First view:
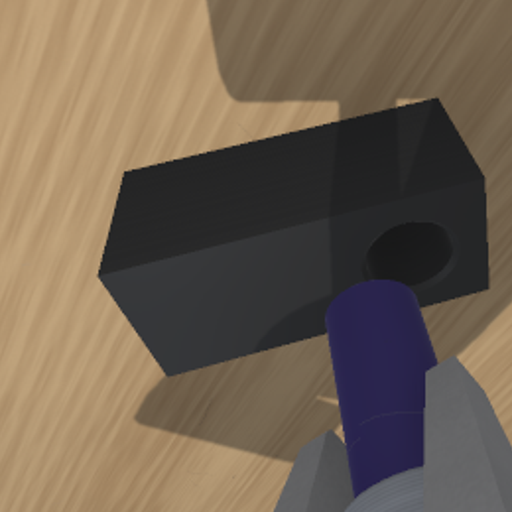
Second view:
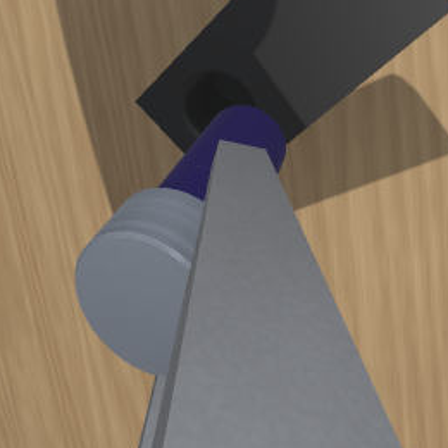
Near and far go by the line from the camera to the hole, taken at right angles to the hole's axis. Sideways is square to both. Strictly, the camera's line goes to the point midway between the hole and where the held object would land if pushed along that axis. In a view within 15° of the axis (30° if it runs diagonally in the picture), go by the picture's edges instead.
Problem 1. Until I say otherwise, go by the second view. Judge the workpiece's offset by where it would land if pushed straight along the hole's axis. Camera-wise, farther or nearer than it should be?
Nearer
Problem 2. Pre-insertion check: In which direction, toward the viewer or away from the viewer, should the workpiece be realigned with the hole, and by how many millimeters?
Away from the viewer, 10 mm
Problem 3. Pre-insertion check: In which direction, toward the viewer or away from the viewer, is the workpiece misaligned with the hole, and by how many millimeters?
Toward the viewer, 10 mm
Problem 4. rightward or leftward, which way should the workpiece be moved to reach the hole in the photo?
leftward
